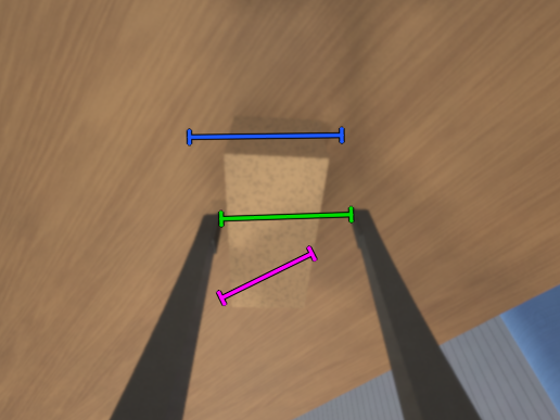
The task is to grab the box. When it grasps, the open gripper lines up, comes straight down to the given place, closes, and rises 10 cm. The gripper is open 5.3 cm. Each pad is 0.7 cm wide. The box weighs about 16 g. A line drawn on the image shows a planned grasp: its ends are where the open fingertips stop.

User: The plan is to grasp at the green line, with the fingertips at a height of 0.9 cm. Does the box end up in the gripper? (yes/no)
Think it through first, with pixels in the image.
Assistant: Open fingertips: (221, 218) and (351, 214)
Way in: clear.
The fingers overlap it by 1.8 cm from their tips.
Width at the pads: 3.1 cm
Once gripped, the pads press on it head-on.
Weight: about 16 g
Center of mass: (272, 220), 0.2 cm horizontally from the middle of where it's gripped
The pads can hold that.
Answer: yes
